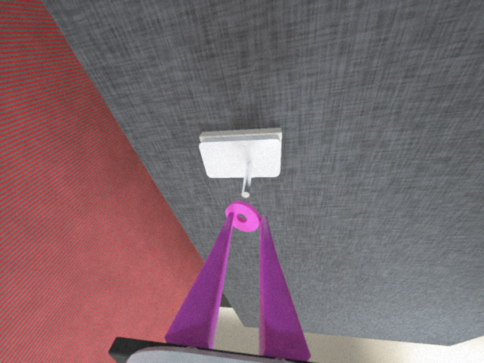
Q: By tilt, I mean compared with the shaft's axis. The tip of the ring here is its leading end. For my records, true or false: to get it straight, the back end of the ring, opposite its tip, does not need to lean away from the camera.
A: False

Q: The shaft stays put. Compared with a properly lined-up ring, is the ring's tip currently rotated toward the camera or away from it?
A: The tip is rotated 5° away from the camera.

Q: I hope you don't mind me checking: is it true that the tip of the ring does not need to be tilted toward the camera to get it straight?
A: No

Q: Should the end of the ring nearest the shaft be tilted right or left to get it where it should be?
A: left
